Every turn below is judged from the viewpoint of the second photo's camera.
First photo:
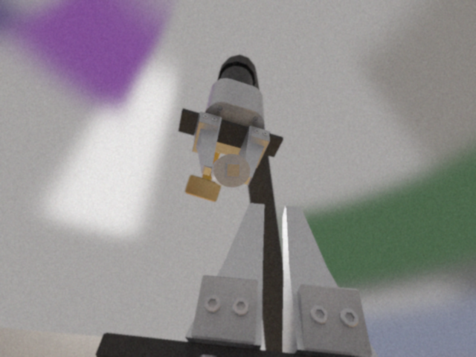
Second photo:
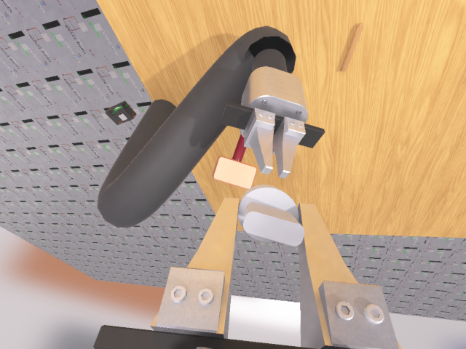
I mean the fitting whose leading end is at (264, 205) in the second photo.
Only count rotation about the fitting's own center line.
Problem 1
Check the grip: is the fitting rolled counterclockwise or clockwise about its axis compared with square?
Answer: Clockwise
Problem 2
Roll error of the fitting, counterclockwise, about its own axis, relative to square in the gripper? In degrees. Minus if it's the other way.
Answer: -12
